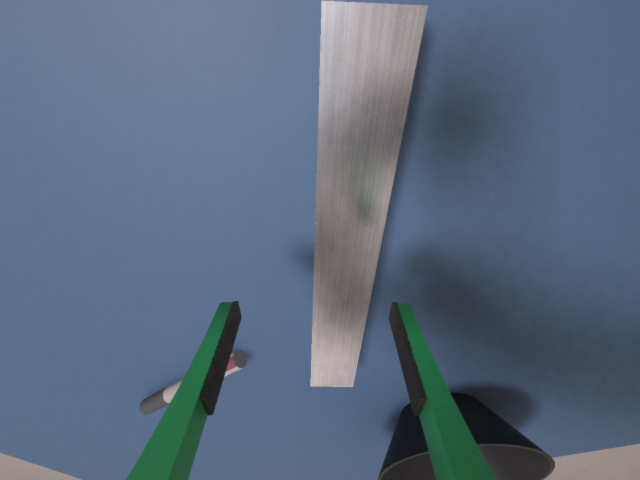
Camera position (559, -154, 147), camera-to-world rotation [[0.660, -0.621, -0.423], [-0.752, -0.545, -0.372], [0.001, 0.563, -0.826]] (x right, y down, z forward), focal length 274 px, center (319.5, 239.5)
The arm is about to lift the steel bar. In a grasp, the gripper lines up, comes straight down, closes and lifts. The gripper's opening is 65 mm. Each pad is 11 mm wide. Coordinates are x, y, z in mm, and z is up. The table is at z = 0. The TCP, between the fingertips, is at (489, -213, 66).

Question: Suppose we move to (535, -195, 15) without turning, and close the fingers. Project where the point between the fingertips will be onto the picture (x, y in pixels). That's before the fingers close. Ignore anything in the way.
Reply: (350, 165)

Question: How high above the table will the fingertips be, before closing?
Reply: 15 mm

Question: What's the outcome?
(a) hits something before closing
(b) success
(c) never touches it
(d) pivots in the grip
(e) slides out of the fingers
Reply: d
